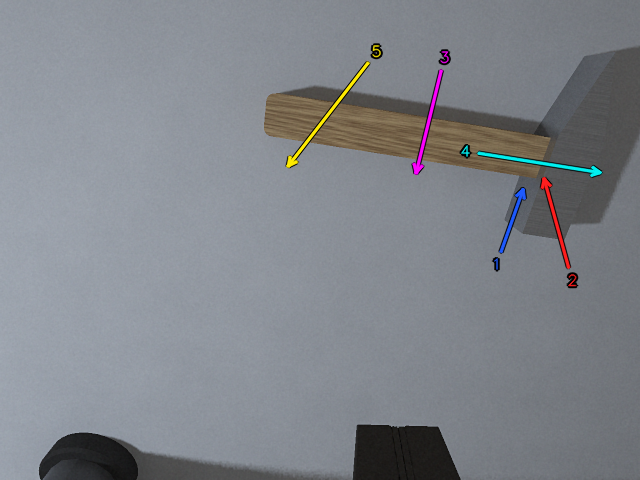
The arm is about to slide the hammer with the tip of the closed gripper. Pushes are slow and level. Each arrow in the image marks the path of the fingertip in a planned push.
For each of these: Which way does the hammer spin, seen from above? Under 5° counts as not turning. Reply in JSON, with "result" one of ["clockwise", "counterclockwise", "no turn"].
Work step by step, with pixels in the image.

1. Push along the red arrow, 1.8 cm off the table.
Center of mass: [542, 163]
Path: [568, 267] to [544, 178]
Looking along the push, its line passes 0.3 cm left of the center of mass.
The fingertip meets that side 36° from head-on, so it slides along it, and the force ends up left of the center of mass.
That turns it clockwise.
Answer: {"result": "clockwise"}
